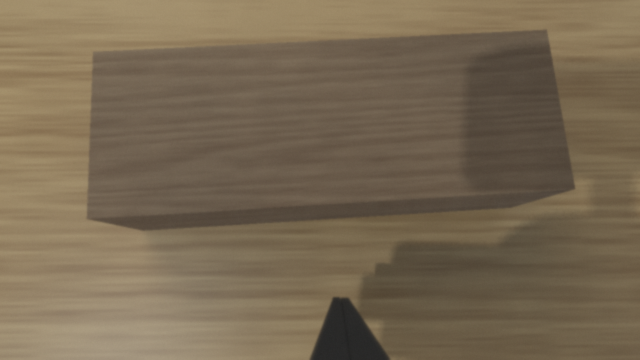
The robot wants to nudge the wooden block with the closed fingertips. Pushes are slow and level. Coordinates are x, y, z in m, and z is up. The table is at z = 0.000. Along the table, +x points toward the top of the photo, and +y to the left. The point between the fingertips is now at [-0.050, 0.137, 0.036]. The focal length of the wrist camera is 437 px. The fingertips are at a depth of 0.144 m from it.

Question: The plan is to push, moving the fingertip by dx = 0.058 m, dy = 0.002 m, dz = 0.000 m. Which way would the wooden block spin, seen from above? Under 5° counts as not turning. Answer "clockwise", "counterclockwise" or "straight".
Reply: straight

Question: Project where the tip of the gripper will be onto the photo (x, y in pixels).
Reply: [333, 148]

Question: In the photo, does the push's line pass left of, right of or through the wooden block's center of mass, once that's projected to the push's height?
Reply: Through it

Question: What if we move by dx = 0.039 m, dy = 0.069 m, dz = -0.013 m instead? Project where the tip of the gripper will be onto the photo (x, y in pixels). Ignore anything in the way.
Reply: [151, 204]
